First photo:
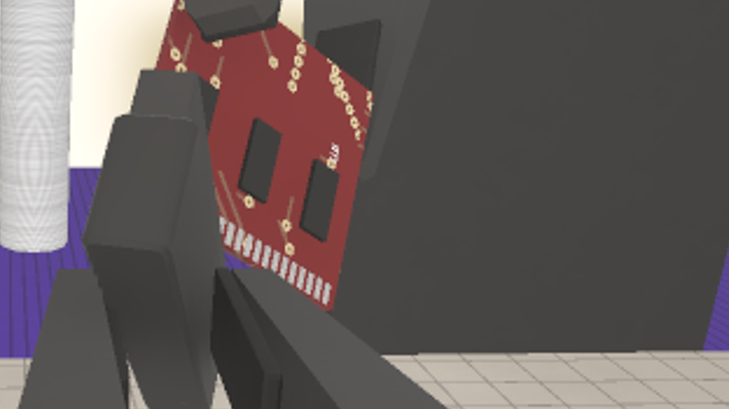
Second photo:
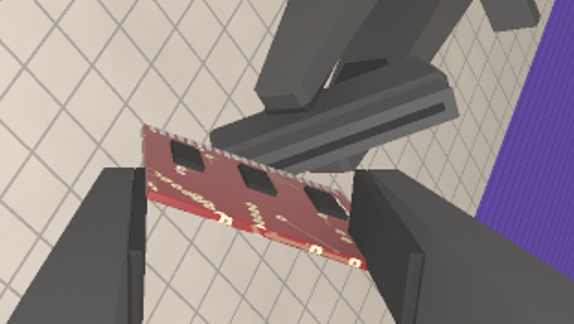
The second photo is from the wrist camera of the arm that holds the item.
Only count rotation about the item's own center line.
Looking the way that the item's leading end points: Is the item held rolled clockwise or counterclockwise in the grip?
clockwise
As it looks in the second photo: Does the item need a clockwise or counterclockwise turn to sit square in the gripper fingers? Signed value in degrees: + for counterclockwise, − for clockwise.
19
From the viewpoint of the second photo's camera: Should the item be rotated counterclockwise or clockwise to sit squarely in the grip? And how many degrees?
19 deg counterclockwise
